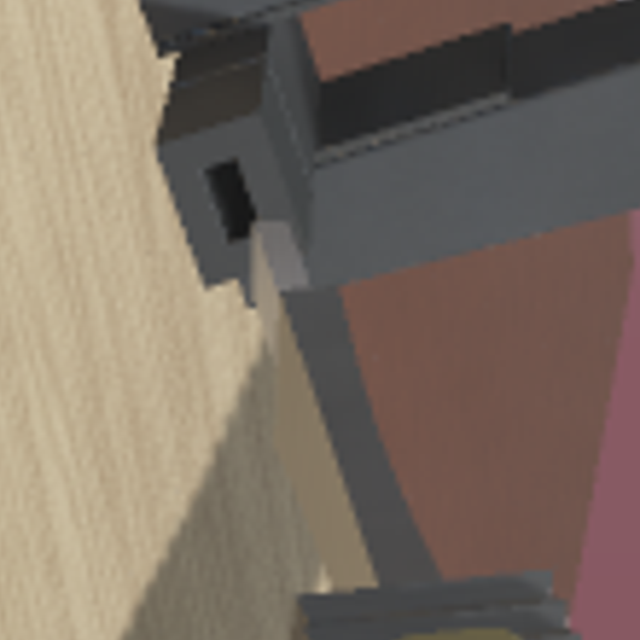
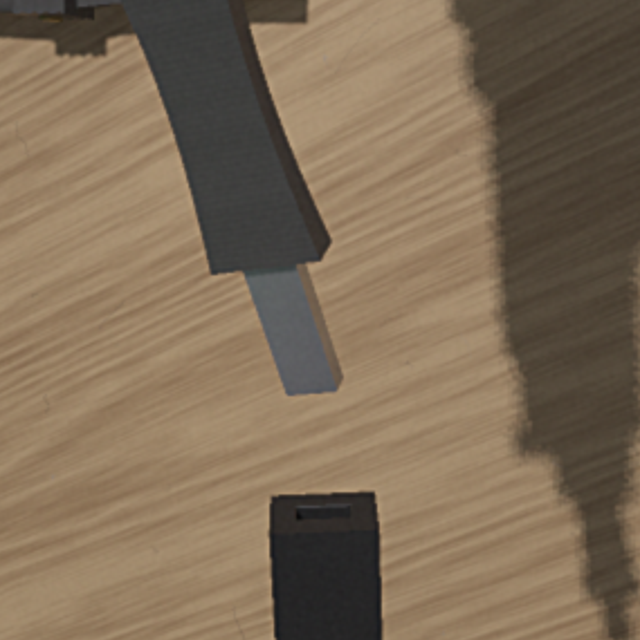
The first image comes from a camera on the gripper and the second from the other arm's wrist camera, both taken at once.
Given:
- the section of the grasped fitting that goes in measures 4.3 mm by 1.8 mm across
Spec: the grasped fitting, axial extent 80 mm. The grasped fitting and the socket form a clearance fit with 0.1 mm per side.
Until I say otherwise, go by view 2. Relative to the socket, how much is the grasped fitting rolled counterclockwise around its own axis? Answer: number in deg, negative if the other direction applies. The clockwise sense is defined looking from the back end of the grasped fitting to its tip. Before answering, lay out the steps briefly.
Across its tip, its midline runs from (290, 390) to (341, 385)
Matched to the socket, that would run from (288, 395) to (342, 380)
So it's rolled about 19° clockwise
Answer: -19
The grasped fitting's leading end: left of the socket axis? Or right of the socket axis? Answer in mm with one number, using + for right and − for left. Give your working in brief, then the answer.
Tip at (315, 387), socket at (323, 512)
Gap along the axis ≈ 12.2 mm
Pushed straight in, it lands at (321, 528)
Its miss has a component of 2.8 px left
Scale that way ≈ 12.39 px/mm
Offset = 2.8 / 12.39 = 0.2 mm
Answer: -0.2
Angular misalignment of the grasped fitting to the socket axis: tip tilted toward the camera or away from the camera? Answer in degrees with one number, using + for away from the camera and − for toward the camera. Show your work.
If it were straight, the grasped fitting would be seen about 66° from end-on
It's seen about 60° from end-on
Its back end leans 66 - 60 = 6° toward the camera, so its tip points away from the camera
Answer: 6
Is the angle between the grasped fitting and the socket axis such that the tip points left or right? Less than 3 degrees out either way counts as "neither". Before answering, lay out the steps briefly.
Tip at (315, 387)
20 mm back along its center line: (235, 153)
If it were straight, that would be at (304, 133)
The difference has a component of 69.2 px left
At about 14.04 px/mm, that's 69.2 / 14.04 = 4.9 mm
Its back end leans asin(4.9 / 20) = 14° that way, so its tip points right
Answer: right
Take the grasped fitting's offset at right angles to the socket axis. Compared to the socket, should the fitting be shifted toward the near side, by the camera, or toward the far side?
Toward the far side, 2.6 mm.
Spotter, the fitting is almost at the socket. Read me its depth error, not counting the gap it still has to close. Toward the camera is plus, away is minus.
+2.6 mm
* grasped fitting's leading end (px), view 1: (269, 255)
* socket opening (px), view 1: (231, 201)
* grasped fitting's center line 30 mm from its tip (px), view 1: (378, 580)
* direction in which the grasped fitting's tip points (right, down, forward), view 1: [-0.25, -0.32, 0.91]
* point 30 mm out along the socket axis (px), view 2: (308, 154)
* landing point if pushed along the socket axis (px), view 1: (275, 190)
